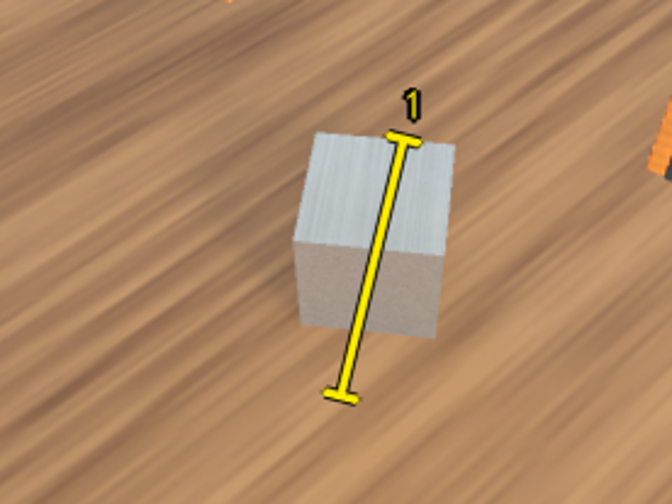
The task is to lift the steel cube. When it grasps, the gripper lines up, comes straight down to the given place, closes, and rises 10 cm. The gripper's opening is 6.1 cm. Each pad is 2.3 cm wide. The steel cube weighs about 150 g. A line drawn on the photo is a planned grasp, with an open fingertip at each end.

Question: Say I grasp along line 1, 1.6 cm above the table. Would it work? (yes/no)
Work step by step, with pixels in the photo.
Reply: Open fingertips: (340, 395) and (403, 139)
Way in: clear.
The fingers overlap it by 1.0 cm from their tips.
Width at the pads: 2.7 cm
Once gripped, the pads press on it head-on.
Weight: about 150 g
Center of mass: (376, 236), 0.2 cm horizontally from the middle of where it's gripped
The pads can hold that.
Answer: yes
